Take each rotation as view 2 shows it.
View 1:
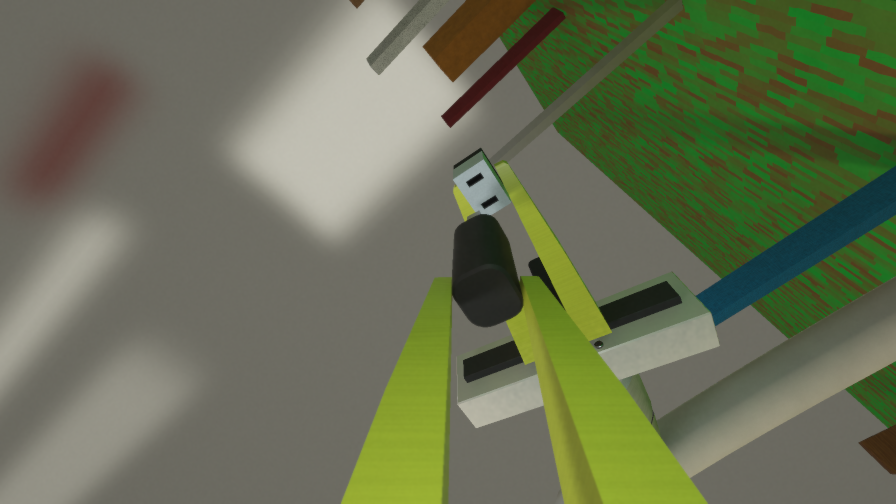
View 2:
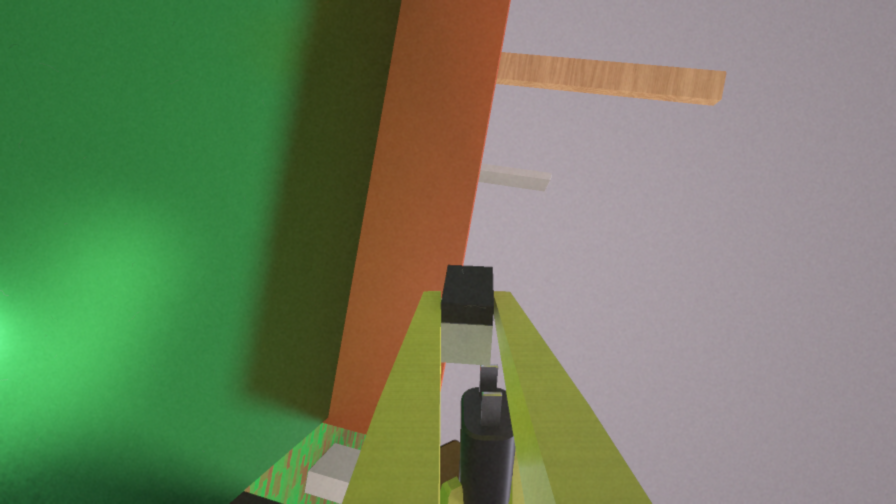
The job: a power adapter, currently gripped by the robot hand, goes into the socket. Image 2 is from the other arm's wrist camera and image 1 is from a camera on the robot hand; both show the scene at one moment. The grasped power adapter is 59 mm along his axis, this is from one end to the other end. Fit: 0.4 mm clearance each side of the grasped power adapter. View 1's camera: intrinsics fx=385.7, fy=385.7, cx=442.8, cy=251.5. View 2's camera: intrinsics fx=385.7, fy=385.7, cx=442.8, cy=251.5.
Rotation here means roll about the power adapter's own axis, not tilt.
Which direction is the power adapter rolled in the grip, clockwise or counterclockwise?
clockwise
